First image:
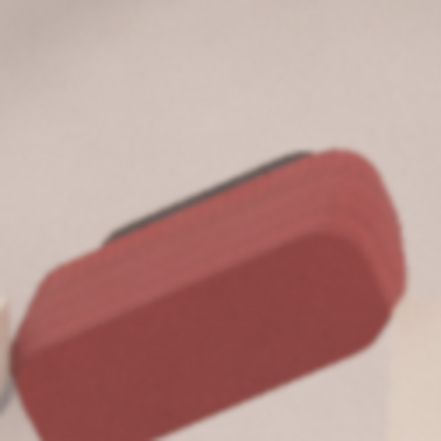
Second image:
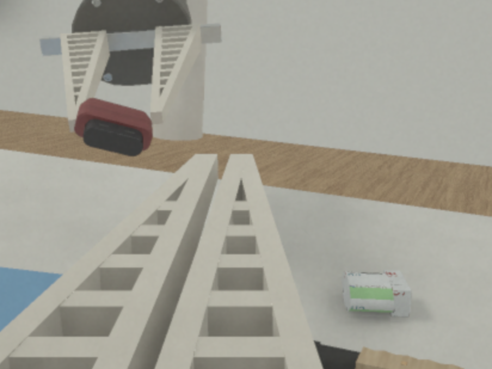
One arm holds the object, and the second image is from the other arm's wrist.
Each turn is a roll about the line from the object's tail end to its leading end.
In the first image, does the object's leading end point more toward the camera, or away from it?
away

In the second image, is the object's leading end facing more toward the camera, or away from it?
toward

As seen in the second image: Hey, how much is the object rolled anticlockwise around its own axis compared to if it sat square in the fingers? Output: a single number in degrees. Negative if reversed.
-23.6

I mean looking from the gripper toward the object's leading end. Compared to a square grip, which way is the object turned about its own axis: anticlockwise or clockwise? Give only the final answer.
anticlockwise
